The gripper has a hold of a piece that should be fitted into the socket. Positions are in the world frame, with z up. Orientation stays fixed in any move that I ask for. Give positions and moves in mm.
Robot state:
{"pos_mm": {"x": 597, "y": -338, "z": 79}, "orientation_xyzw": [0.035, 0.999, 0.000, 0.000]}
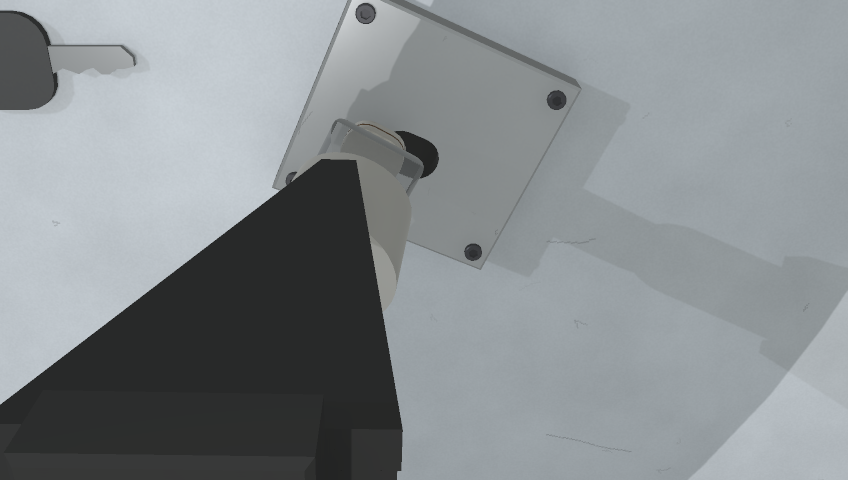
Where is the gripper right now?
{"x": 597, "y": -338, "z": 79}

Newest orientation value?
[0.035, 0.999, 0.000, 0.000]
